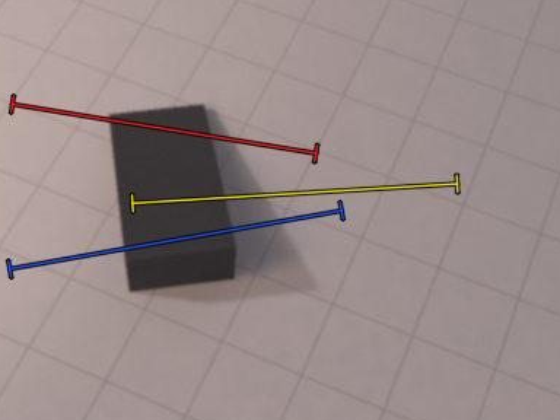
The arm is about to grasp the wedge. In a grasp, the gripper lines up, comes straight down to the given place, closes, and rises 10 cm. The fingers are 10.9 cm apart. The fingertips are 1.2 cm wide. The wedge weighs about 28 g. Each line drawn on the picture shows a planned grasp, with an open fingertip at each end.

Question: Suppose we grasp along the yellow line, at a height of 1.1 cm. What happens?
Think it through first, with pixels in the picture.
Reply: Open fingertips: (132, 203) and (457, 183)
Way in: a finger hits the wedge at (130, 209).
Answer: A finger hits the wedge on the way in.
